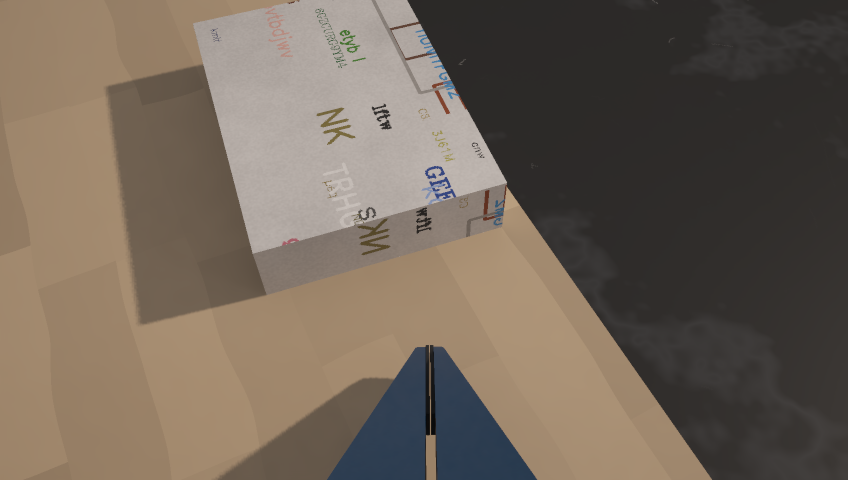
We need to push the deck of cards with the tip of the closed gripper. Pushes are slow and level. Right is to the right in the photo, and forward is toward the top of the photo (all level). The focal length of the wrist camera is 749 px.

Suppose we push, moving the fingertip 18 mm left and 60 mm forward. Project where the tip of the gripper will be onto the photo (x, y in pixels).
(362, 160)

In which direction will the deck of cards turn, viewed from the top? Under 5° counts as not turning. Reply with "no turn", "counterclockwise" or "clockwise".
no turn
